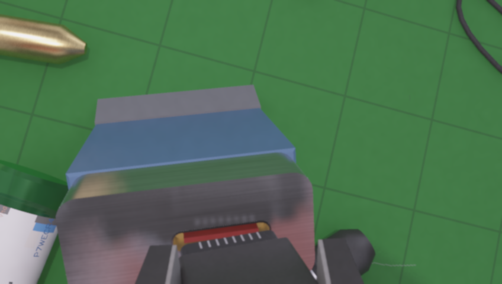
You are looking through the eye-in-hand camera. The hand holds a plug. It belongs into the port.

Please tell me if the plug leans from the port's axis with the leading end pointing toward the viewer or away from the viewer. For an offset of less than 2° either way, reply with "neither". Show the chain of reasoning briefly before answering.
If it were straight, the plug would be seen about 29° from end-on
It's seen about 32° from end-on
Its tail end leans 32 - 29 = 3° away from the viewer, so its leading end points toward the viewer
So: toward
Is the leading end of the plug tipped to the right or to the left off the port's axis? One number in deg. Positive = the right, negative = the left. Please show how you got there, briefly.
Leading end at (228, 244)
20 mm back along its center line: (245, 283)
If it were straight, that would be at (238, 281)
The difference has a component of 6.6 px to the right
At about 3.95 px/mm, that's 6.6 / 3.95 = 1.7 mm
Its tail end leans asin(1.7 / 20) = 5° that way, so its leading end points to the left
So: -5
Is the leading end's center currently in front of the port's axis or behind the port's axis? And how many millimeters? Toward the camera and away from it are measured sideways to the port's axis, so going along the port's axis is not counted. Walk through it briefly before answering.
Leading end at (228, 244), port at (221, 236)
Gap along the axis ≈ 4.5 mm
Pushed straight in, it lands at (227, 237)
Its miss has a component of 1.9 px away from the viewer
Scale that way ≈ 2.98 px/mm
Offset = 1.9 / 2.98 = 0.6 mm
So: behind, 0.6 mm
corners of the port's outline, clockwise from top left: (172, 234), (268, 221), (269, 239), (174, 252)
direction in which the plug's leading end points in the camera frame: [-0.25, -0.29, 0.92]
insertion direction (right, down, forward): [-0.16, -0.27, 0.95]
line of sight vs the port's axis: 28°
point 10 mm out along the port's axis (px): (225, 253)
